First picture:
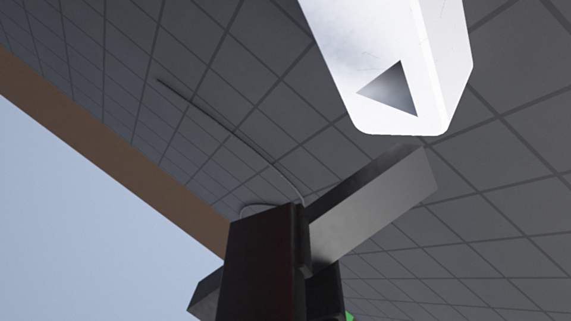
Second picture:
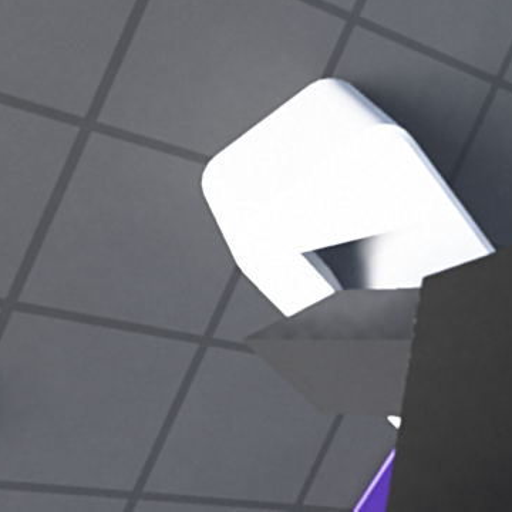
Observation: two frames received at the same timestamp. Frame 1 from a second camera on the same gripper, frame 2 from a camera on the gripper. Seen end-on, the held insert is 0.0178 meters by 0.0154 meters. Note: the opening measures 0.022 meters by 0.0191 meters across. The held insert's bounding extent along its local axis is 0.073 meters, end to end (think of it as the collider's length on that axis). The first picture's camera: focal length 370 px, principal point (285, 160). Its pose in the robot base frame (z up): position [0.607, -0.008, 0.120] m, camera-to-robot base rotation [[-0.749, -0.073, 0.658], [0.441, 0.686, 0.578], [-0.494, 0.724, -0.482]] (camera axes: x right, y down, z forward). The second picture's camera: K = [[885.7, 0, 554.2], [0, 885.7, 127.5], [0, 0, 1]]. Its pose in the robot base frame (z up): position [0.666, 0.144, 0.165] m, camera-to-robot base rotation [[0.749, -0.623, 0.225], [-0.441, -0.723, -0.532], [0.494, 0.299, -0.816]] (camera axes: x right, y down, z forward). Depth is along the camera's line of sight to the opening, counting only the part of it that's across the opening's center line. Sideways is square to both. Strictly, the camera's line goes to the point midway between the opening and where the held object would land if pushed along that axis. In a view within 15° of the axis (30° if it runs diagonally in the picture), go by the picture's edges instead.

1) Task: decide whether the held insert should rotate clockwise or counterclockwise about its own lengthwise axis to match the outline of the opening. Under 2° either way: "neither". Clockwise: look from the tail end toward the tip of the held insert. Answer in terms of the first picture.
neither
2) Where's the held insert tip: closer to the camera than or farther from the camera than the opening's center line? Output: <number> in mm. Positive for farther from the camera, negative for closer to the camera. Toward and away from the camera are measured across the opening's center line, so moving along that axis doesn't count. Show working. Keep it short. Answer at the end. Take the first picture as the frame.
The first picture: tip at (418, 159), opening at (390, 91)
The second picture: tip at (301, 346), opening at (366, 269)
Let g be the gap along the axis, d the offset away from the first picture's camera, and s the offset to the right in the first picture
s ≈ 16.1 mm
In the first picture it looks 12.8 mm out along the axis: 0.7 g + 0.71 d - 0.07 s = 12.8
In the second picture it looks 3.4 mm out along the axis: 0.54 g - 0.73 d - 0.42 s = 3.4
Solving: g = 19.4 mm, d = 0.5 mm
Answer: +0.5
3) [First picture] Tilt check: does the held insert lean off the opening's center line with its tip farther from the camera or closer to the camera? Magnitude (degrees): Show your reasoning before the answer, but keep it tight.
If it were straight, the held insert would be seen about 51° from end-on
It's seen about 74° from end-on
Its tail end leans 74 - 51 = 23° farther from the camera, so its tip points closer to the camera
Answer: closer, 23°
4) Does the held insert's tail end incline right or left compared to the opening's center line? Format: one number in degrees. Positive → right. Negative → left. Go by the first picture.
-27
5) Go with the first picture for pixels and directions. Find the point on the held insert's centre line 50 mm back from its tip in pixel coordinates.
(272, 261)
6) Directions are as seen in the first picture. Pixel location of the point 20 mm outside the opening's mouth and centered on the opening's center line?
(365, 135)
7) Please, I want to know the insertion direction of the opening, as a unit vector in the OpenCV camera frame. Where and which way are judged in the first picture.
[0.49, -0.72, 0.48]
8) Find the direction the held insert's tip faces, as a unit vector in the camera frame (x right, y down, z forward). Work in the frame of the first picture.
[0.82, -0.57, 0.00]
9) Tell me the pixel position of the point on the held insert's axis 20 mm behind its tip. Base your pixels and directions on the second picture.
(400, 347)
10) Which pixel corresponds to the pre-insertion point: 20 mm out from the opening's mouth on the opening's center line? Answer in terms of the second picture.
(407, 325)
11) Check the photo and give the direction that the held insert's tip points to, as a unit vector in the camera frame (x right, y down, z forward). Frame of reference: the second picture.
[-0.82, 0.13, 0.56]
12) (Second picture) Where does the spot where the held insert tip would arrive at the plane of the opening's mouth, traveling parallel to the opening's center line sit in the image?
(270, 286)
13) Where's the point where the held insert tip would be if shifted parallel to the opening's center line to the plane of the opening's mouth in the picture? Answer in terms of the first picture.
(439, 113)
